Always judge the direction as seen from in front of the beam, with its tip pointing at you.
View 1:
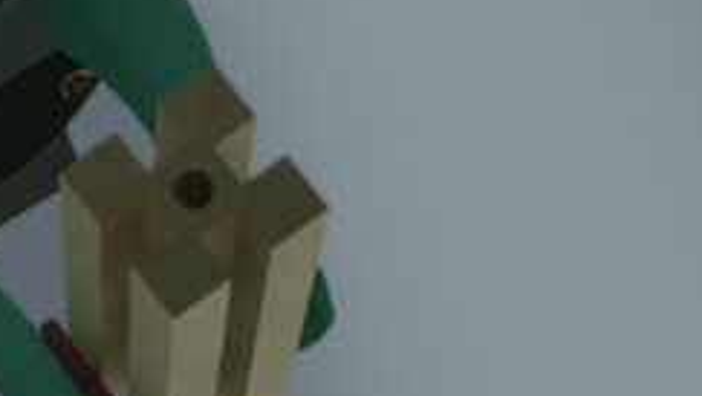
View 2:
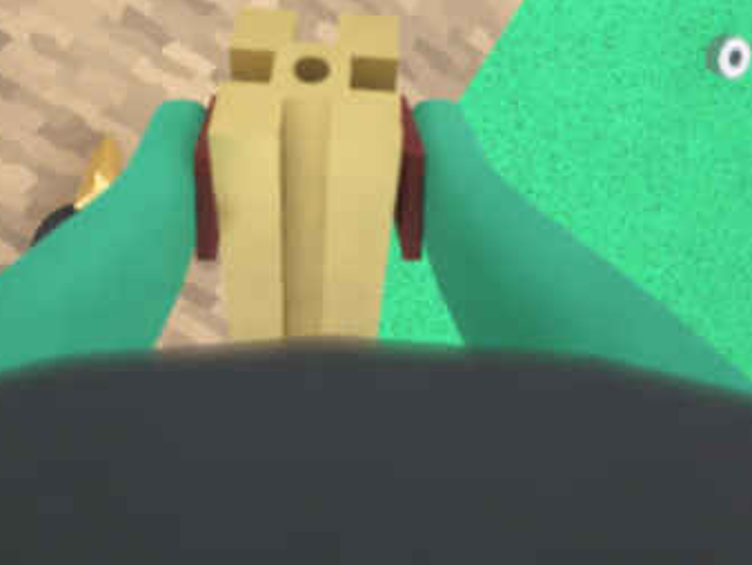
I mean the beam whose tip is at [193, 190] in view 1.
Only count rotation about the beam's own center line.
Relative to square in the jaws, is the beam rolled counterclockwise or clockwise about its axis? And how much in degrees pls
Counterclockwise, 4.9°
